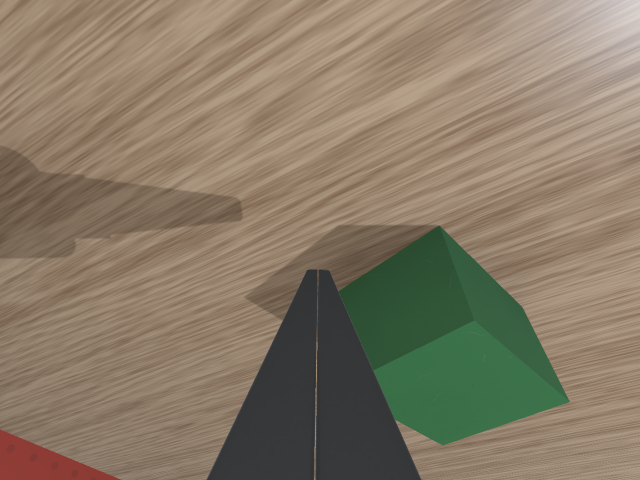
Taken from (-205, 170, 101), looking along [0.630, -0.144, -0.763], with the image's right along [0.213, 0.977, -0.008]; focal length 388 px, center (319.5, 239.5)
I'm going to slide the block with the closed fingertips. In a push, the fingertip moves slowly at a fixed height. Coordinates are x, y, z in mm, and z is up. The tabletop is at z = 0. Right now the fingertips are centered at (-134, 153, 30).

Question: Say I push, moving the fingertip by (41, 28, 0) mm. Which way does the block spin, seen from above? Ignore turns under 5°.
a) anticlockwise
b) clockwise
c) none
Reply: c

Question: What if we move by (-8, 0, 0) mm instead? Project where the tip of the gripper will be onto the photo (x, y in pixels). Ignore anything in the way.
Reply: (310, 255)

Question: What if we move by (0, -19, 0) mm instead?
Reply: (249, 287)

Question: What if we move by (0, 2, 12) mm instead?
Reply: (326, 312)

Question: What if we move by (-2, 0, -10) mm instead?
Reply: (317, 248)

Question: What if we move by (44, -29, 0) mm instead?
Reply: (263, 378)
